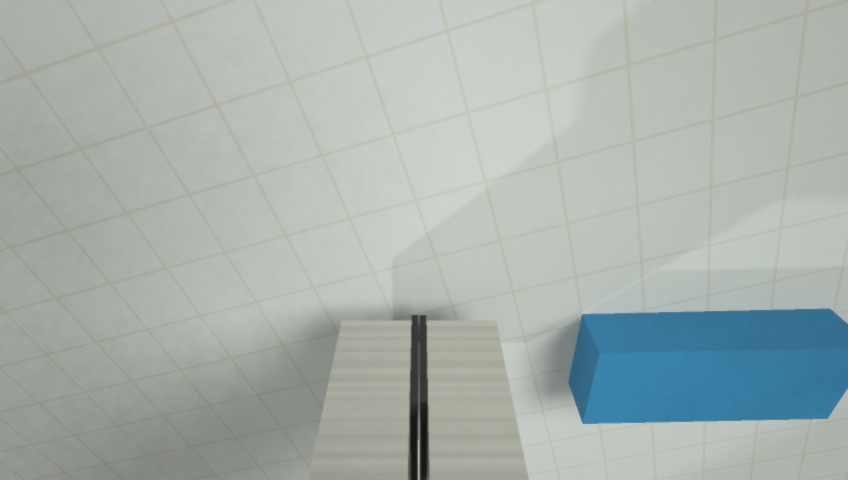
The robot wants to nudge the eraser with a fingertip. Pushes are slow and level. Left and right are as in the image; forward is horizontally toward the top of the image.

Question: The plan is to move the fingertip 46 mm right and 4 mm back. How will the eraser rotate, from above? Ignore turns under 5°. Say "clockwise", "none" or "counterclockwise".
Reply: none
